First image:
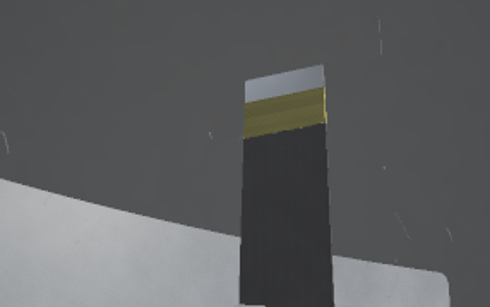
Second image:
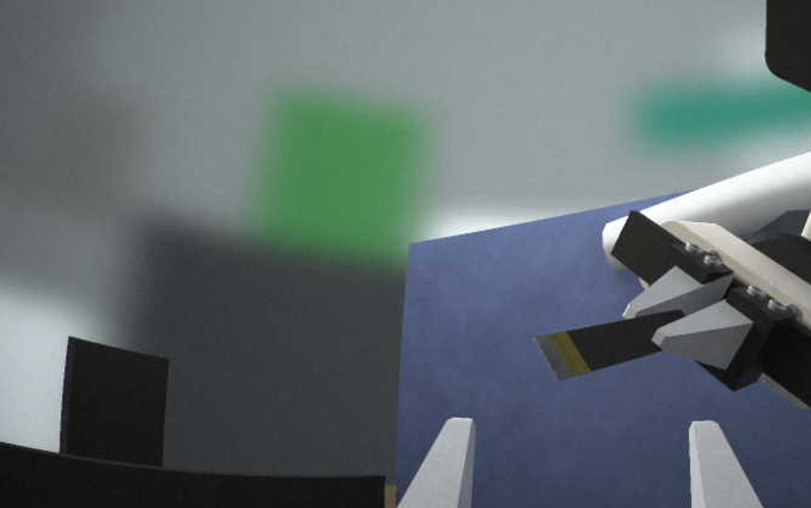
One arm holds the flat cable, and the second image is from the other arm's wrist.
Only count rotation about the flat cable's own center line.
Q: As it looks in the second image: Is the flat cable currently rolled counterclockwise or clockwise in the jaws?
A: Clockwise

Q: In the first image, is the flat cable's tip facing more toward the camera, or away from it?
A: Away

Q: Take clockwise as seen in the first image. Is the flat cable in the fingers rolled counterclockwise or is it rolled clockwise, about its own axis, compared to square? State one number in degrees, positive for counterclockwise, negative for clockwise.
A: 18
